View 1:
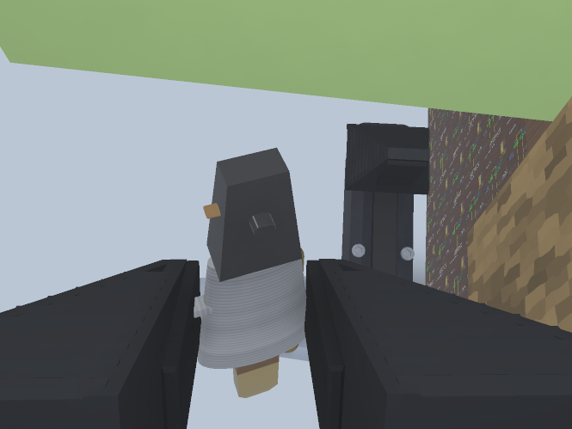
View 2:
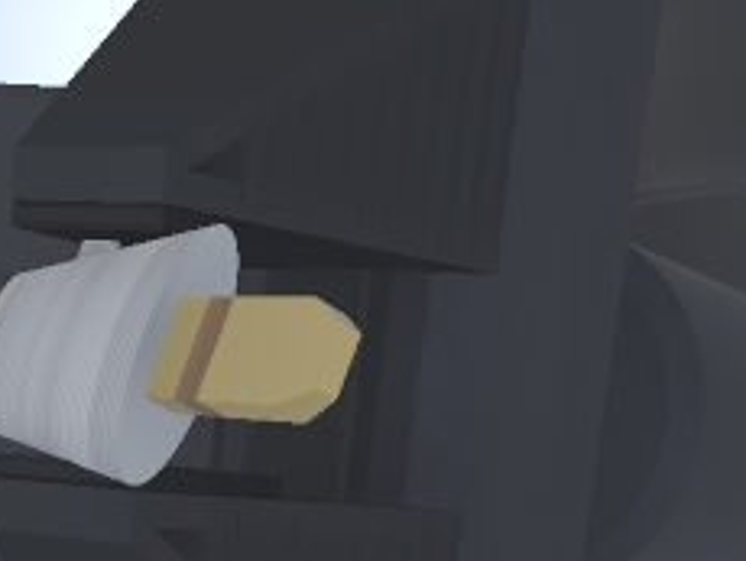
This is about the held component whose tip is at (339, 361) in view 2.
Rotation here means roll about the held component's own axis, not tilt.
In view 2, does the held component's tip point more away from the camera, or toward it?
toward
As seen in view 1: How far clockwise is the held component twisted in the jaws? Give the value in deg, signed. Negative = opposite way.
-18
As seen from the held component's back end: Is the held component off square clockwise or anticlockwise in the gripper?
anticlockwise
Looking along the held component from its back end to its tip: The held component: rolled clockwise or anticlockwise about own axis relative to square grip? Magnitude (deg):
anticlockwise, 18°
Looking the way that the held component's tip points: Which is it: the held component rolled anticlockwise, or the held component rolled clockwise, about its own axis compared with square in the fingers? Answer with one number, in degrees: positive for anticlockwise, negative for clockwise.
18
